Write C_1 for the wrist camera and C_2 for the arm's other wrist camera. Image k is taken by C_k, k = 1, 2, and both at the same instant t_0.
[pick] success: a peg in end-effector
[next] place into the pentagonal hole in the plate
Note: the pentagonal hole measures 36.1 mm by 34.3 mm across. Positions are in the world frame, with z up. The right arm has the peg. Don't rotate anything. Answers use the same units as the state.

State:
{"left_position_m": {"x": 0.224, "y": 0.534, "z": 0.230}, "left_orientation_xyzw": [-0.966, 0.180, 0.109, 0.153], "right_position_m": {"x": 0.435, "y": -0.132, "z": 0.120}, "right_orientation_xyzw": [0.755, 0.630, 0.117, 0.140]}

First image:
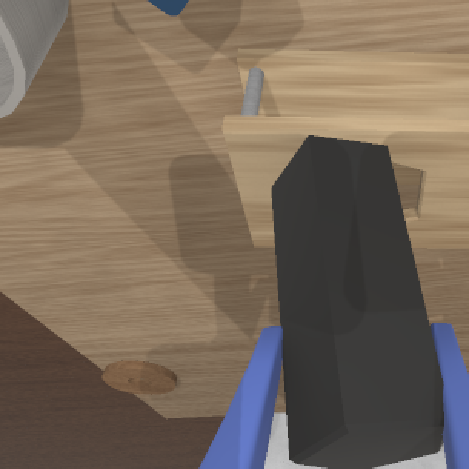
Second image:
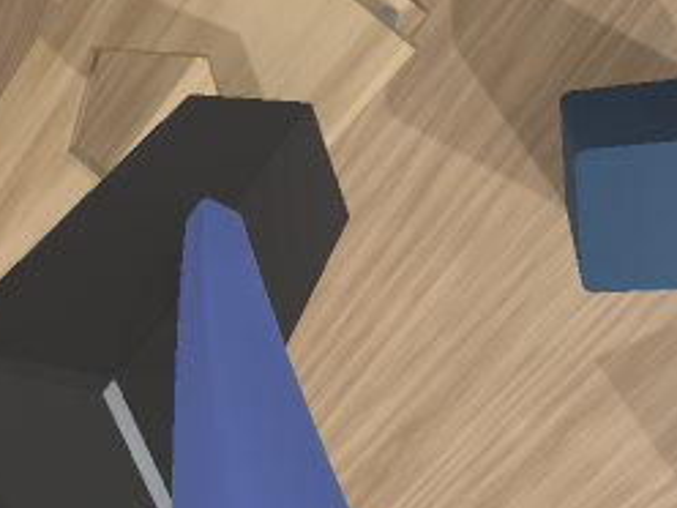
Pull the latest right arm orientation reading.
[0.755, 0.630, 0.117, 0.140]

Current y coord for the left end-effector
0.534 m

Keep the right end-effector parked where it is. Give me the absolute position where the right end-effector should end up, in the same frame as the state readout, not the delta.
{"x": 0.435, "y": -0.132, "z": 0.120}

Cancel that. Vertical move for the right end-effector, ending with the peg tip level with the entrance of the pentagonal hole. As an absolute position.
{"x": 0.435, "y": -0.132, "z": 0.109}
